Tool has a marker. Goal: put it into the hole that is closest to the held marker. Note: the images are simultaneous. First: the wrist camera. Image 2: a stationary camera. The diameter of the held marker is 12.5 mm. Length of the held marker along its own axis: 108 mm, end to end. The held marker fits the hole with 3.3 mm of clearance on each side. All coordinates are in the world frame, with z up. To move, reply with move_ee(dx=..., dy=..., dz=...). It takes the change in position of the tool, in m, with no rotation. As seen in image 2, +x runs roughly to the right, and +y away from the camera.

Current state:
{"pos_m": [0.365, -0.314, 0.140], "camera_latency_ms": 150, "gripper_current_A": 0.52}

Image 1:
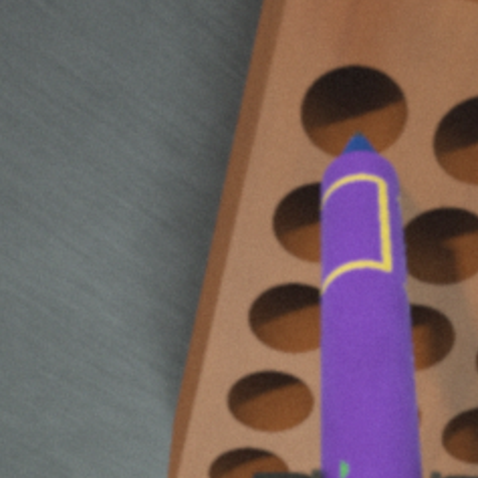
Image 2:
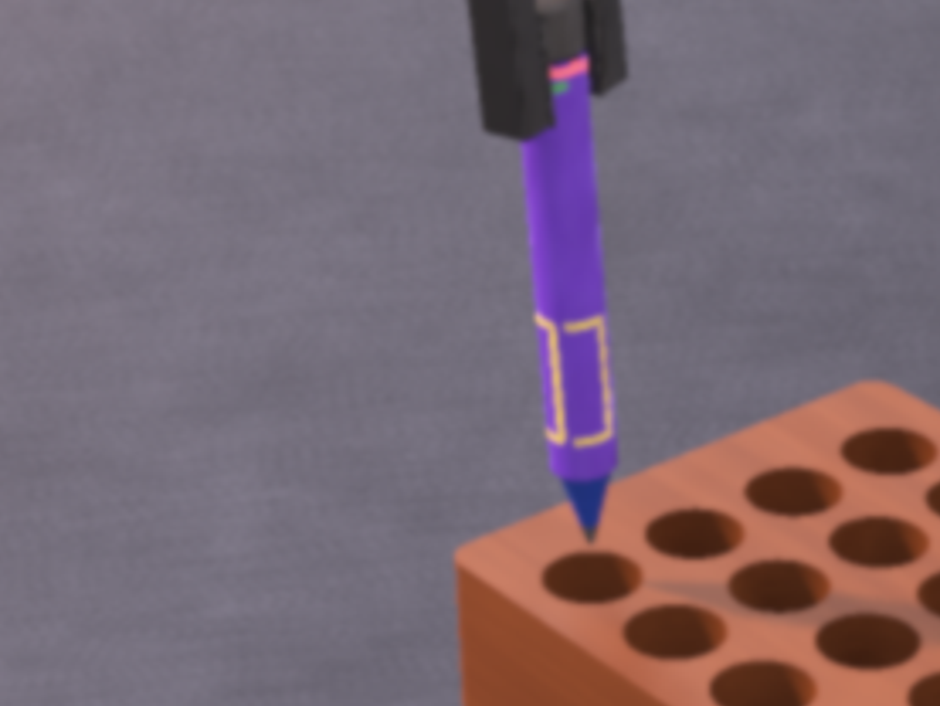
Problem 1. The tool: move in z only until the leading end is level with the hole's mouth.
move_ee(dx=0.000, dy=0.000, dz=-0.007)
